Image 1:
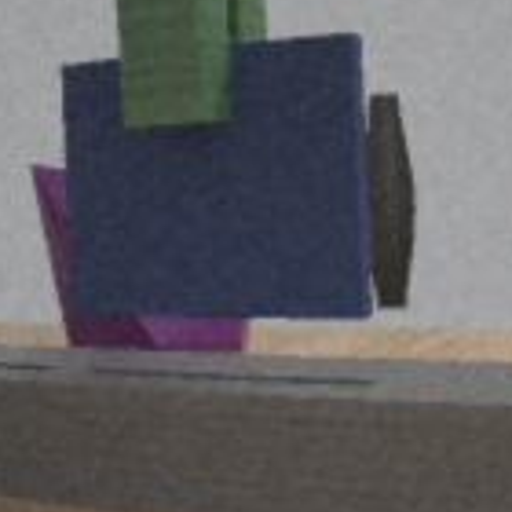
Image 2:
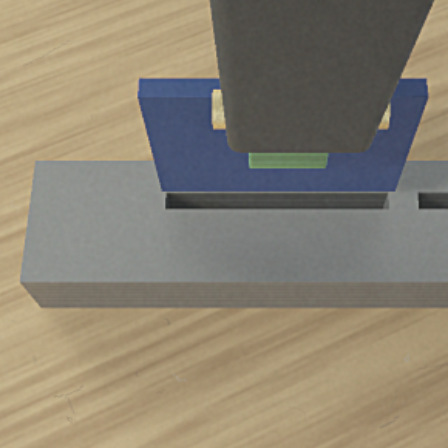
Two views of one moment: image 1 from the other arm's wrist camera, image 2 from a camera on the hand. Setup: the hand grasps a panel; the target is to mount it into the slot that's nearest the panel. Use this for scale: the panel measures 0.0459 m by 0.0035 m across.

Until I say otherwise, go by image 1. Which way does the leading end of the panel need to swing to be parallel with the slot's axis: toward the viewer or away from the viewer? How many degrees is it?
0.2° away
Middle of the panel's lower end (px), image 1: [213, 316]
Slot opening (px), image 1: [217, 376]
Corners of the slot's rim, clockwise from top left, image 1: [76, 372], [91, 367], [377, 380], [367, 386]
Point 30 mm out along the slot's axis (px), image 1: [206, 162]
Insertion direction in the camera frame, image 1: [0.04, 0.99, 0.12]
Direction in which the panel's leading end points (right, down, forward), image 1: [0.04, 0.99, 0.11]
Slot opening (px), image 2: [277, 200]
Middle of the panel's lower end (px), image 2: [278, 183]
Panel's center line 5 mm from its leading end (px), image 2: [278, 173]
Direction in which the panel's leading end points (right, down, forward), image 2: [0.00, 0.44, 0.90]
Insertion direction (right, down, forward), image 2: [0.00, 0.44, 0.90]
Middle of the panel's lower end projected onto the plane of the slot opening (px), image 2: [277, 201]
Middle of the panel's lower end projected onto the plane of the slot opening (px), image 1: [217, 376]
